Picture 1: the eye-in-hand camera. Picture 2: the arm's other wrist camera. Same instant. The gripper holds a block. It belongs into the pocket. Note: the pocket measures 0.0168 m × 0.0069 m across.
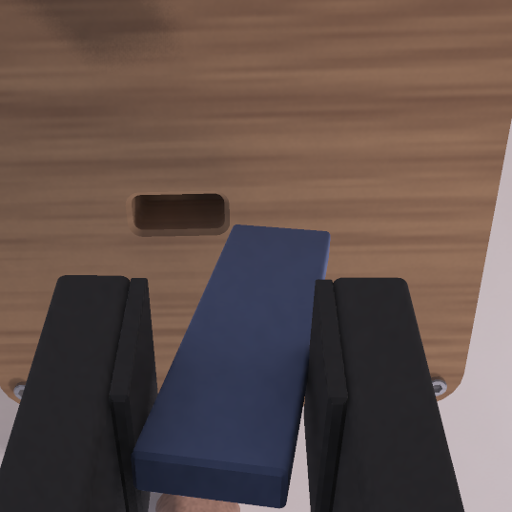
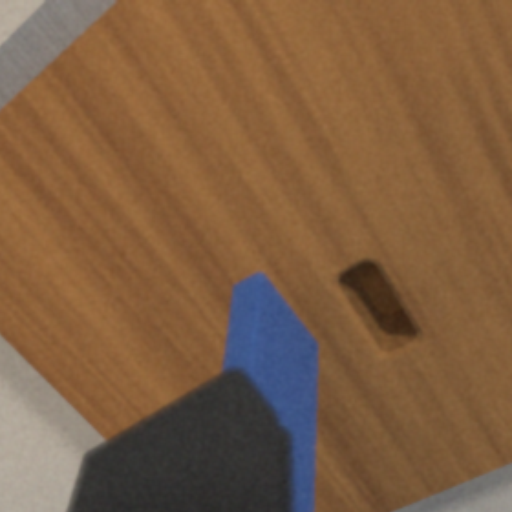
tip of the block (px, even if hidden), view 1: [280, 241]
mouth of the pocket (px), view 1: [178, 214]
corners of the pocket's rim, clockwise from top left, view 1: [129, 197], [223, 195], [225, 230], [133, 232]
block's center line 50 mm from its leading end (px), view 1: [218, 446]
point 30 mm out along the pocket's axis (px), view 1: [163, 303]
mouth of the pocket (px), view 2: [378, 311]
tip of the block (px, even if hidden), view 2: [277, 315]
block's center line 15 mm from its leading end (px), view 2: [271, 393]
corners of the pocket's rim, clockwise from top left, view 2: [333, 281], [371, 259], [420, 339], [384, 358]
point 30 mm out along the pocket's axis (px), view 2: [380, 420]
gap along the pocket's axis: 22.5 mm
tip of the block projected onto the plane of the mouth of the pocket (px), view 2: [288, 242]
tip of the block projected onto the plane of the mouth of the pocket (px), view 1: [276, 180]
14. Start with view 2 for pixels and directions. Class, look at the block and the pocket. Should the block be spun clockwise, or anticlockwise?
anticlockwise
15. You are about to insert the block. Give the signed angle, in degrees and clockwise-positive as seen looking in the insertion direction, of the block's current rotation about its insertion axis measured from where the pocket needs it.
+2°
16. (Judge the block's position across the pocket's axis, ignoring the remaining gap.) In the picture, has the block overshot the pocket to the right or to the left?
It has overshot to the left.
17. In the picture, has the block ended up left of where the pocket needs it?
Yes
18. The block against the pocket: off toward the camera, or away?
toward the camera
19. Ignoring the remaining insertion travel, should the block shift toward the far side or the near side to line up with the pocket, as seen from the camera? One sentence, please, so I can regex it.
It should shift toward the far side.
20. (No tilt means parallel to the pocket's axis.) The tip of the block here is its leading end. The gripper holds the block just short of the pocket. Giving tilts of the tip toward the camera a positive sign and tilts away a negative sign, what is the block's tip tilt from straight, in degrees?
+10°
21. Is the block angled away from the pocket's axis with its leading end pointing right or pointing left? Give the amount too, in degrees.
left, 2°
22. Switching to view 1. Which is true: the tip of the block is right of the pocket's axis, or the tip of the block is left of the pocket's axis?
right
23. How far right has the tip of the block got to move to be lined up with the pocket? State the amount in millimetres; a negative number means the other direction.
-17.2
